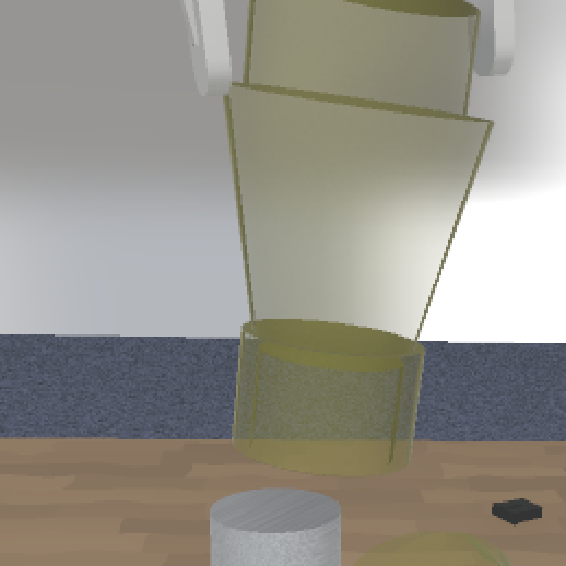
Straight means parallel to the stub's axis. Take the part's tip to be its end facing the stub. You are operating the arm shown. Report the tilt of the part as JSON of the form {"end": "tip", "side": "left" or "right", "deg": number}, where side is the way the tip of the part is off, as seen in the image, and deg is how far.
{"end": "tip", "side": "left", "deg": 6.0}
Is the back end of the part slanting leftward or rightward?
It slants rightward.
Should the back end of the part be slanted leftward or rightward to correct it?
It should be slanted leftward.
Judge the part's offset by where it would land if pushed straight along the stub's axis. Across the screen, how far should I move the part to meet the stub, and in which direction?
9 mm to the left
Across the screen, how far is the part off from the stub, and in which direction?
9 mm to the right
